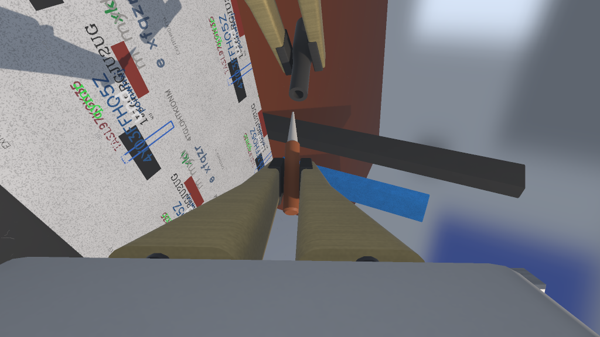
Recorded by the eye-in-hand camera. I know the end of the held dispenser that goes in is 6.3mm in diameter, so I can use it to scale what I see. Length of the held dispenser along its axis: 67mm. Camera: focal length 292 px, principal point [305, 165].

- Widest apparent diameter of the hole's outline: 11 px
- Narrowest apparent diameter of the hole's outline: 8 px
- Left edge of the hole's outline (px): [292, 93]
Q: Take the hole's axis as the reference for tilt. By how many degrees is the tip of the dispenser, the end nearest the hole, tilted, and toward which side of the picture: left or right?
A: 5° to the left
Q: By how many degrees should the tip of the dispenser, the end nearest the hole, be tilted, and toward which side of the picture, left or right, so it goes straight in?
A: 5° to the right
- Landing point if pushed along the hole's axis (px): [295, 94]
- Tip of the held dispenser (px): [293, 112]
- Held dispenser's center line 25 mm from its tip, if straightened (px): [288, 144]
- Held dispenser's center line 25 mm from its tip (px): [292, 144]
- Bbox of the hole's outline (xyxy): [292, 90, 303, 98]
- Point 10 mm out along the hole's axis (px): [296, 105]
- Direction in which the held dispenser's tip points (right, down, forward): [-0.01, -0.84, 0.54]
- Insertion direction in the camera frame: [0.07, -0.84, 0.54]
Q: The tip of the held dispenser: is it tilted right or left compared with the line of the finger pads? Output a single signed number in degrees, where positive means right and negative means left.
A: -1
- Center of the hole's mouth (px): [298, 94]
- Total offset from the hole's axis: 1.9 mm
